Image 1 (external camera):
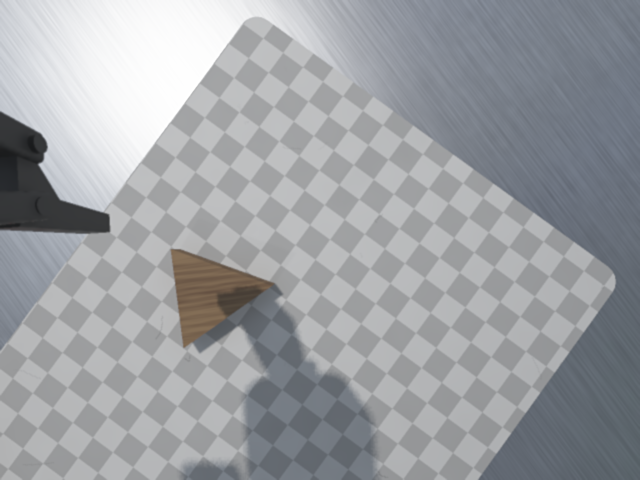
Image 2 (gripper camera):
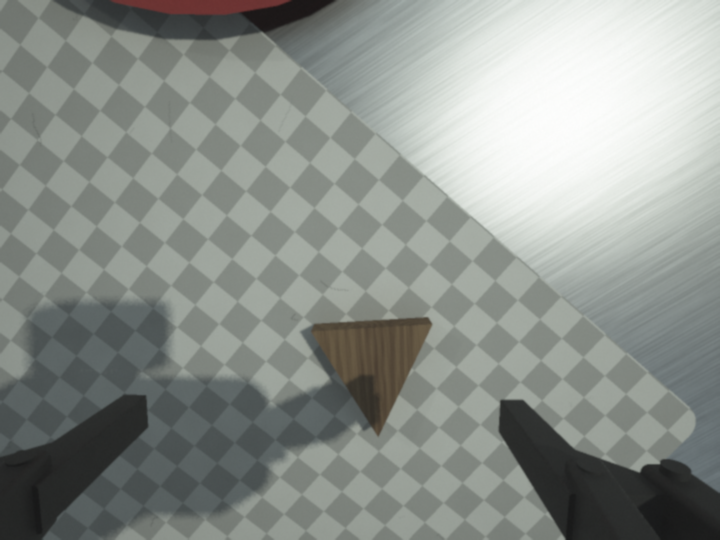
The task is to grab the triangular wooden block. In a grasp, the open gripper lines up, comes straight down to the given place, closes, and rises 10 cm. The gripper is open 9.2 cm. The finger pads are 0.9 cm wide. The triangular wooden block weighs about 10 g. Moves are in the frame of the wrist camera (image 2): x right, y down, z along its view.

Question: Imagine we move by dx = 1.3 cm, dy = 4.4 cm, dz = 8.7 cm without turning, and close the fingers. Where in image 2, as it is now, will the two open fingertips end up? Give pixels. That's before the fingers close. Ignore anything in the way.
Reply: (268, 443) and (465, 445)

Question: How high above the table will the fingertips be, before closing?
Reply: 0.5 cm

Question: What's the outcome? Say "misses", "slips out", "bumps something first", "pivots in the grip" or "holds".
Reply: misses
